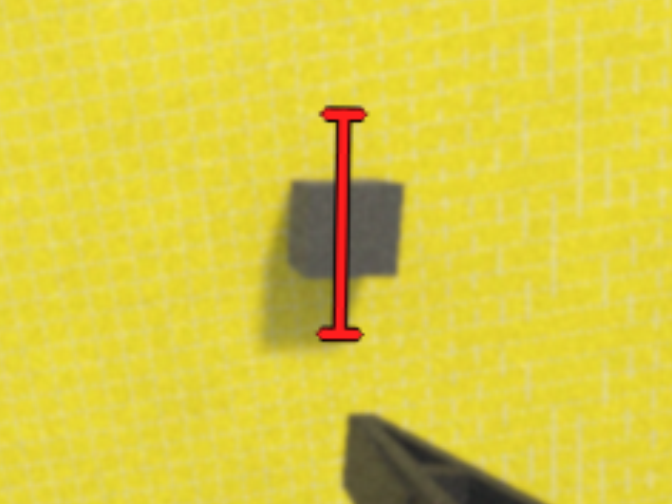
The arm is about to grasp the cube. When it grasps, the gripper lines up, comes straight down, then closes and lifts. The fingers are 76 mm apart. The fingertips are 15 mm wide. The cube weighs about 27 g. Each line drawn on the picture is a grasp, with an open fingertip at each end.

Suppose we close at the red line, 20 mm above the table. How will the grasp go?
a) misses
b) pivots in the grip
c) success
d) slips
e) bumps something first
c
